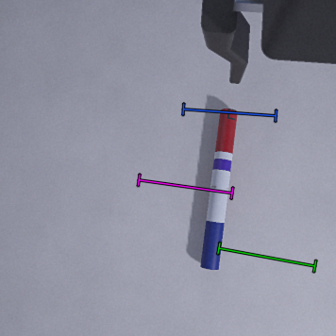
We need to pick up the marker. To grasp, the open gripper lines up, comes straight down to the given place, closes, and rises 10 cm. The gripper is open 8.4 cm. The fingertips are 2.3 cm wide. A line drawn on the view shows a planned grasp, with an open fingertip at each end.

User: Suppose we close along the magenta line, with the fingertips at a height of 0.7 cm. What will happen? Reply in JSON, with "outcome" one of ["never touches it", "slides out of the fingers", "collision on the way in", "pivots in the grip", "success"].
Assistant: {"outcome": "success"}
